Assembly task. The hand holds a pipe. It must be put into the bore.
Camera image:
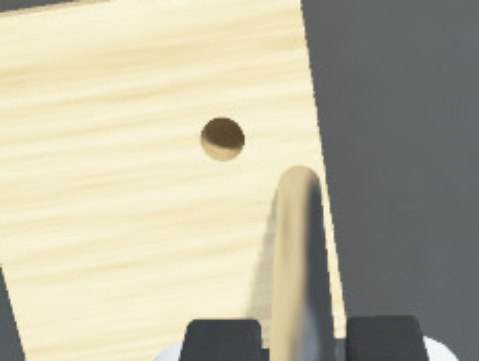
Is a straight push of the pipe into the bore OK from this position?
Not yet. Move the pipe 13.7 mm to the left and 7.5 mm toward the top of the picture. Then guide it straight in.
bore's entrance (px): (222, 139)
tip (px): (299, 186)
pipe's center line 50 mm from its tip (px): (301, 273)
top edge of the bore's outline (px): (221, 117)
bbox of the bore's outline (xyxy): [200, 117, 244, 161]
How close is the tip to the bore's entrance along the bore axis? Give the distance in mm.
Can't tell exactly from nearly end-on: about 0 to 17 mm. A side view would help.
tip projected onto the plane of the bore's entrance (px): (299, 180)
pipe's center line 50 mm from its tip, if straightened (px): (300, 272)
